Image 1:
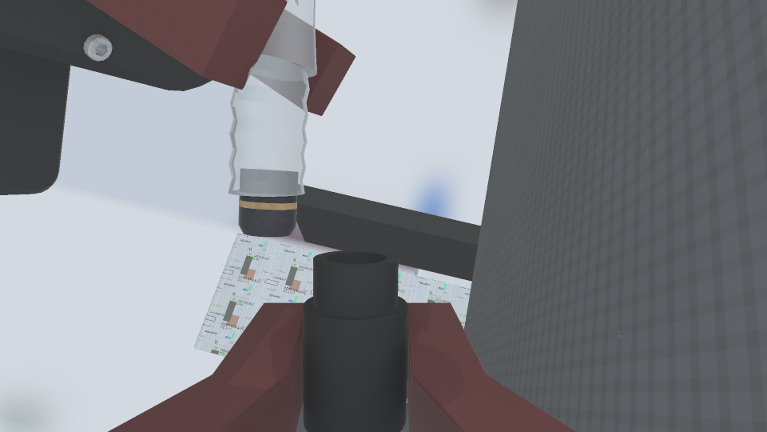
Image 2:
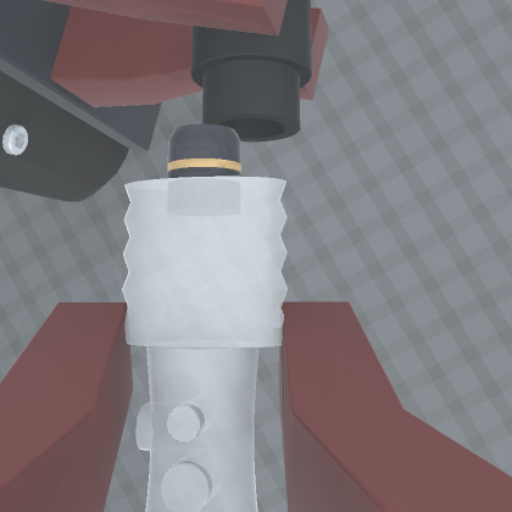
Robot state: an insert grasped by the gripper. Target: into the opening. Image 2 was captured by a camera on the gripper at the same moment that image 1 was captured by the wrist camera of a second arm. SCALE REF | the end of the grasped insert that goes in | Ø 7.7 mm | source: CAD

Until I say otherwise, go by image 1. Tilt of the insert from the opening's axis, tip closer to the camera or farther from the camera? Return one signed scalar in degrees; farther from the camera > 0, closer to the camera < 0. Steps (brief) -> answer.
Tip at (267, 233)
20 mm back along its center line: (273, 84)
If it were straight, that would be at (265, 84)
The difference has a component of 0.4 px closer to the camera
At about 1.6 px/mm, that's 0.4 / 1.6 = 0.2 mm
Its back end leans asin(0.2 / 20) = 1° that way, so its tip points farther from the camera
Answer: 1
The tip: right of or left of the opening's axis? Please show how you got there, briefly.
Tip at (267, 233), opening at (356, 257)
Gap along the axis ≈ 3.6 mm
Pushed straight in, it lands at (267, 259)
Its miss has a component of 88.4 px left
Scale that way ≈ 7.2 px/mm
Offset = 88.4 / 7.2 = 12.3 mm
Answer: Left
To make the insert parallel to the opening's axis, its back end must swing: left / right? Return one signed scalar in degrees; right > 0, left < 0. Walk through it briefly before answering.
Tip at (267, 233)
20 mm back along its center line: (273, 84)
If it were straight, that would be at (265, 84)
The difference has a component of 7.7 px right
At about 7.73 px/mm, that's 7.7 / 7.73 = 1.0 mm
Its back end leans asin(1.0 / 20) = 3° that way, so its tip points left
Answer: -3
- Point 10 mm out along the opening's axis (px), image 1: (356, 187)
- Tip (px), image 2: (204, 131)
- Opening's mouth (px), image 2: (251, 128)
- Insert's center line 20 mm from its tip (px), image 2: (203, 323)
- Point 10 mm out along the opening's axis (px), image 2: (250, 208)
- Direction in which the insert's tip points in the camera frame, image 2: [0.00, -0.99, 0.16]
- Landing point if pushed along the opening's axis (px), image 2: (205, 98)
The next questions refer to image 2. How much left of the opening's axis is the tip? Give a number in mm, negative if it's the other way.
5.3
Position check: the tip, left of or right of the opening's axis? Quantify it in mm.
5.3 mm left
